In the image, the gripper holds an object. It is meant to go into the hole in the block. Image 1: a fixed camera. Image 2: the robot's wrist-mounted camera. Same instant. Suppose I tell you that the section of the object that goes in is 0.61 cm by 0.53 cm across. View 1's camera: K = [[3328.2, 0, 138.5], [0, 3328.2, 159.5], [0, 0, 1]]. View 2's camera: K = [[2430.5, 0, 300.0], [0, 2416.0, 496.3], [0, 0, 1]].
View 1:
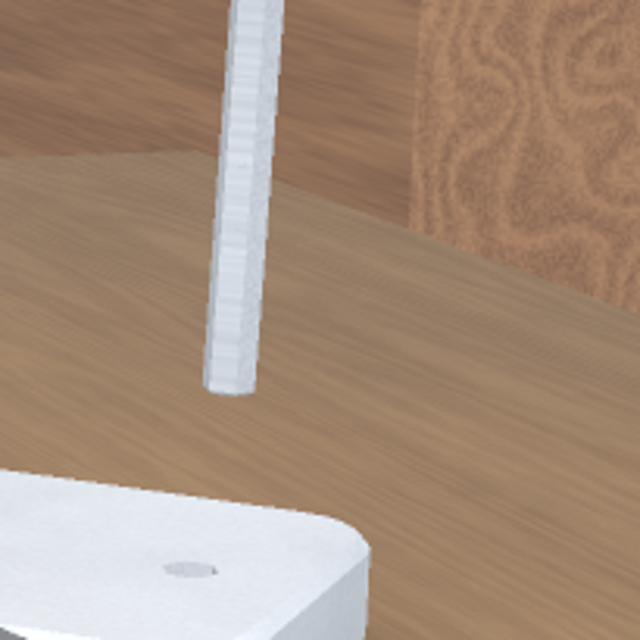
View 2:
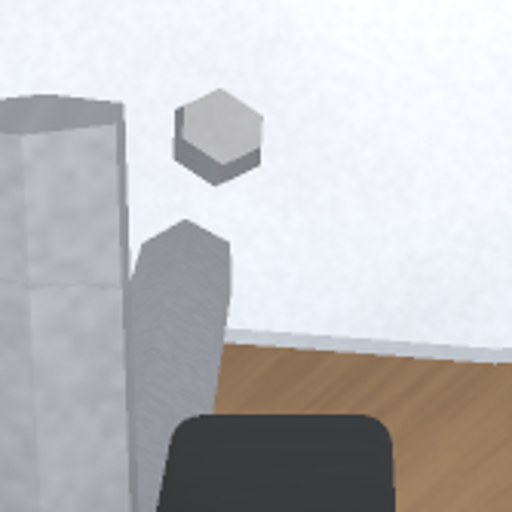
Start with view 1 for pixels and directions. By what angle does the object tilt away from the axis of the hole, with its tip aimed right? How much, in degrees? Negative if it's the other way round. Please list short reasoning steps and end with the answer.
Tip at (228, 390)
30 mm back along its center line: (247, 127)
If it were straight, that would be at (240, 128)
The difference has a component of 7.6 px right
At about 8.99 px/mm, that's 7.6 / 8.99 = 0.8 mm
Its tail end leans asin(0.8 / 30) = 2° that way, so its tip points left
Final answer: -2
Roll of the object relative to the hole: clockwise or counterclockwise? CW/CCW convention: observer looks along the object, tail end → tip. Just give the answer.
counterclockwise
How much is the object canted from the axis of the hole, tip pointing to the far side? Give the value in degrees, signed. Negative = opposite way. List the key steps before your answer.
If it were straight, the object would be seen about 76° from end-on
It's seen about 78° from end-on
Its tail end leans 78 - 76 = 2° to the far side, so its tip points to the near side
Final answer: -2
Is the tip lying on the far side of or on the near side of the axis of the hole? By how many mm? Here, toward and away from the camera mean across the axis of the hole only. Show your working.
View 1: tip at (228, 390), hole at (190, 569)
View 2: tip at (187, 266), hole at (217, 137)
Let g be the gap along the axis, d the offset away from view 1's camera, and s the offset to the right in view 1
s ≈ 3.3 mm
In view 1 it looks 20.2 mm out along the axis: 0.96 g + 0.29 d = 20.2
In view 2 it looks 1.1 mm across the axis (right is positive): 0.8 d + 0.6 s = 1.1
Solving: g = 21.4 mm, d = -1.1 mm
Final answer: near side, 1.1 mm
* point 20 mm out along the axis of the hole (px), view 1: (198, 399)
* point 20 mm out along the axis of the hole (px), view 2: (192, 203)
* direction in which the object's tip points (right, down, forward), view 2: [0.02, -0.36, 0.93]
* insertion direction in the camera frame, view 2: [0.04, -0.34, 0.94]
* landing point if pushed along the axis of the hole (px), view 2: (214, 188)
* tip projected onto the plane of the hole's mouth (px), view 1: (219, 573)
